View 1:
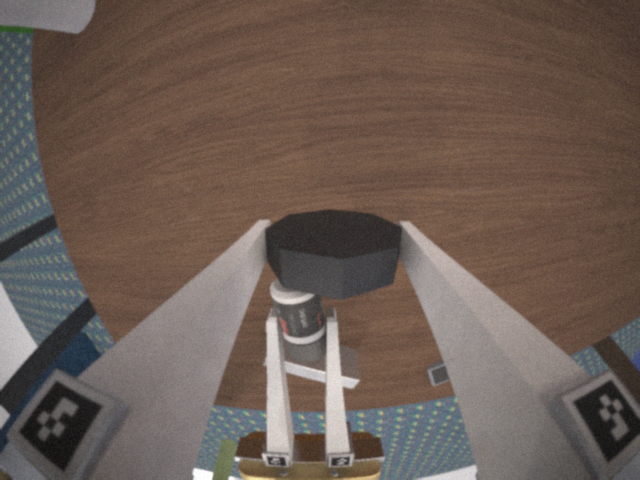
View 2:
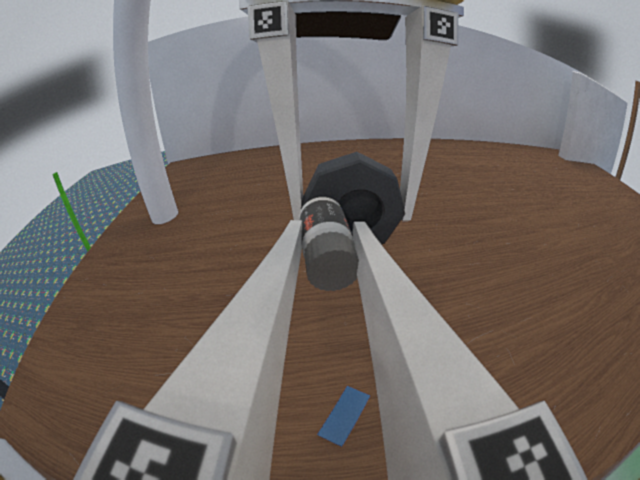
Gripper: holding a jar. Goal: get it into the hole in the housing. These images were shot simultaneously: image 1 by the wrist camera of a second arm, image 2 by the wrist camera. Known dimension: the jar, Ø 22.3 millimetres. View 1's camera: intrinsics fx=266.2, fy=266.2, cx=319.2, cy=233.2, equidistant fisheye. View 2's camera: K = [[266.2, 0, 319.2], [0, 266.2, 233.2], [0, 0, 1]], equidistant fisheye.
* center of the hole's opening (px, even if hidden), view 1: (340, 262)
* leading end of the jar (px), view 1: (293, 280)
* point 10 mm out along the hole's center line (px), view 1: (340, 282)
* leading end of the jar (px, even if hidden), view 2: (320, 215)
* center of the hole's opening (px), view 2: (359, 212)
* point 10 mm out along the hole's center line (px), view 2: (361, 222)
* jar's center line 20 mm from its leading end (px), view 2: (326, 237)
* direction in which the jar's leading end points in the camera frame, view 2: [-0.12, -0.56, 0.82]
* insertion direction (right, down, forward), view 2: [0.02, -0.54, 0.84]
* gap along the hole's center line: 8 mm
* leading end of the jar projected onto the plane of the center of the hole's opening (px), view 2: (321, 208)
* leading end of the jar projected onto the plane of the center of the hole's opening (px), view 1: (292, 265)

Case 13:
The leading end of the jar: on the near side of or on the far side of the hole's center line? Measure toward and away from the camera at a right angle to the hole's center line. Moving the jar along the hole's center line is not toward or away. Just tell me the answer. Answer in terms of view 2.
near side

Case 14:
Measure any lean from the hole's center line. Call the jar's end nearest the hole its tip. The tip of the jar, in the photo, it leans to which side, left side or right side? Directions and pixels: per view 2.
left

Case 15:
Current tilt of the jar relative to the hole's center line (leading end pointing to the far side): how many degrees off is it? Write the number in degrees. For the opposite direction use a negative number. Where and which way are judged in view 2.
-2

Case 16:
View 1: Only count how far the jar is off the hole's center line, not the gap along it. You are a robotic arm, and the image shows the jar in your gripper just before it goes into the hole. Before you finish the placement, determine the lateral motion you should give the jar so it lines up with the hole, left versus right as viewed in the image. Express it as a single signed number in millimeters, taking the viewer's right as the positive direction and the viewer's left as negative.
+21 mm

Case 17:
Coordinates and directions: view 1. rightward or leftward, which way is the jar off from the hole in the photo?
leftward
